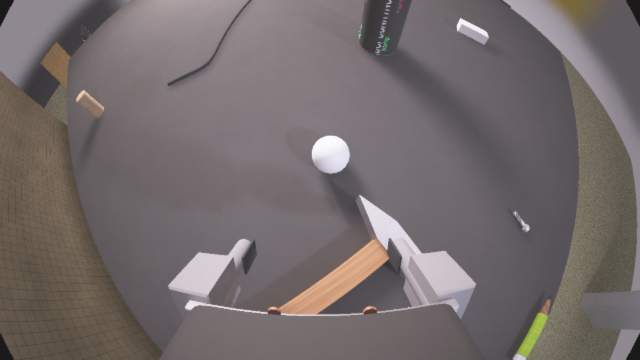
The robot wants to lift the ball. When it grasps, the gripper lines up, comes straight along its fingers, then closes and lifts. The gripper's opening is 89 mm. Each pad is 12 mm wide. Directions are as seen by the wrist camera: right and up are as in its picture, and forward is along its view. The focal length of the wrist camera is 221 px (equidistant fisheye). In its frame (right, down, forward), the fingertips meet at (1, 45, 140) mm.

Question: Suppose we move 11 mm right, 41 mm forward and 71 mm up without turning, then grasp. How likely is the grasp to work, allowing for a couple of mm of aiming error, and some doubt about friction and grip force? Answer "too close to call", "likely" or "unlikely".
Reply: likely

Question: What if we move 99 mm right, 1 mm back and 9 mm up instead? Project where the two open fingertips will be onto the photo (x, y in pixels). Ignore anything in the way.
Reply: (402, 232) and (495, 222)

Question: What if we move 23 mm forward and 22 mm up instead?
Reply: (263, 209) and (379, 209)
